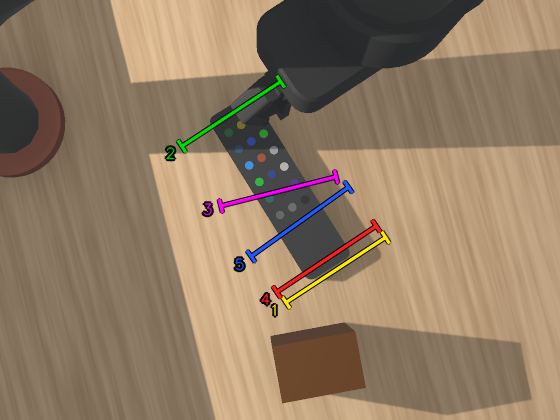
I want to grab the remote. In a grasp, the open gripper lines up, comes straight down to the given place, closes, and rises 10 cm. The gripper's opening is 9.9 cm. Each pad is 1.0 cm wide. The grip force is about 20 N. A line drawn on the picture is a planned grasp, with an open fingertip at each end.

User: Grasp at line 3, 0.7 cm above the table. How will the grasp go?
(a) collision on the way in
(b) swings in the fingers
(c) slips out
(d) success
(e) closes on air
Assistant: d
